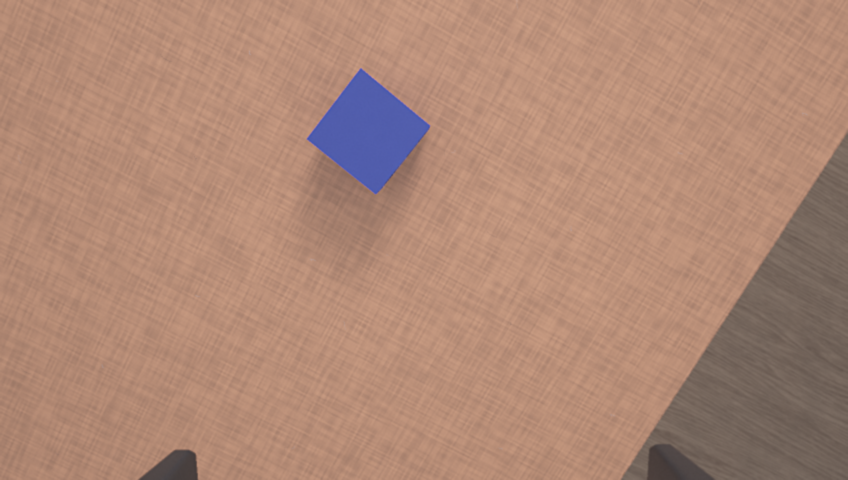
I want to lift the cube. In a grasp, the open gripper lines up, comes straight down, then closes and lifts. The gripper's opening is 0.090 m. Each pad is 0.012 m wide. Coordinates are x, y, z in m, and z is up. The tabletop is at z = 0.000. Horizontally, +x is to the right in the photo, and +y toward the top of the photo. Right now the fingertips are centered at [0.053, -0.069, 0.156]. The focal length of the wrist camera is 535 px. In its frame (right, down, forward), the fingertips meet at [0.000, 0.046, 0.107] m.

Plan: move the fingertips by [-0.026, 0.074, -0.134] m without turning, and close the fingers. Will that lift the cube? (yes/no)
yes

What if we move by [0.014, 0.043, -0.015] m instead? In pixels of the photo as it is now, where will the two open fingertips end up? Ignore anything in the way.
[278, 249] and [695, 245]

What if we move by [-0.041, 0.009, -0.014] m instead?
[37, 399] and [441, 394]

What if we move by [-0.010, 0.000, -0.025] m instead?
[198, 410] and [563, 406]
